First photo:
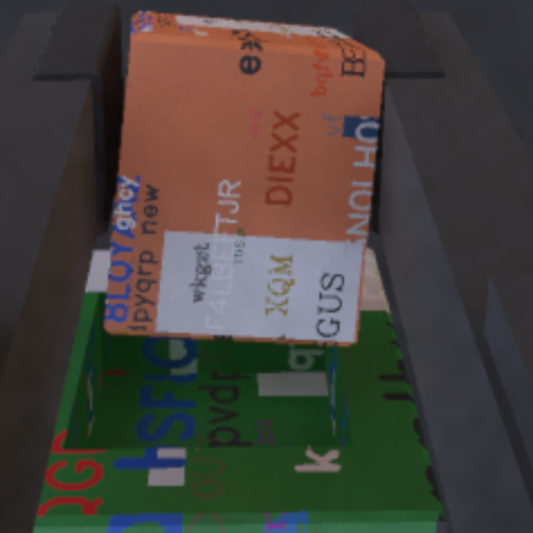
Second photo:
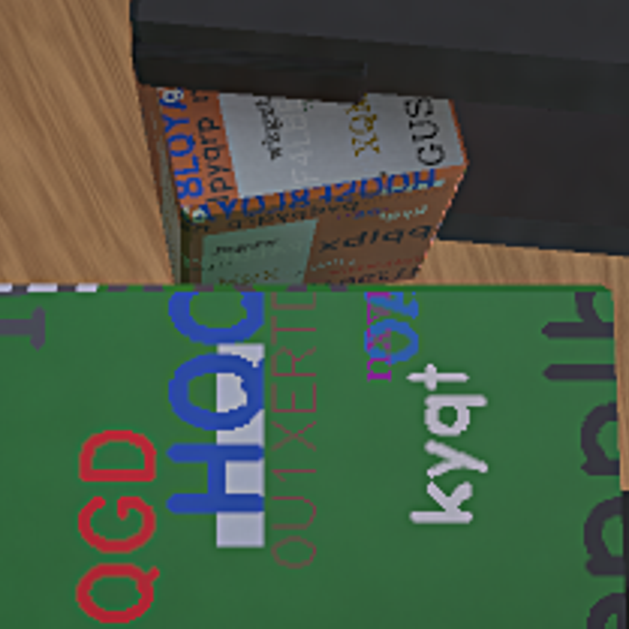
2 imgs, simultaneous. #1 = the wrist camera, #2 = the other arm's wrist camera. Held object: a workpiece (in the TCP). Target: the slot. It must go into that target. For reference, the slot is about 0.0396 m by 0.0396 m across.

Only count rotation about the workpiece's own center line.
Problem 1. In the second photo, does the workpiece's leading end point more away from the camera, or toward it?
toward

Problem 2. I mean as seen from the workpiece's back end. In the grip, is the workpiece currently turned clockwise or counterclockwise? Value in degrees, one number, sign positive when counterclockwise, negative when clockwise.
5
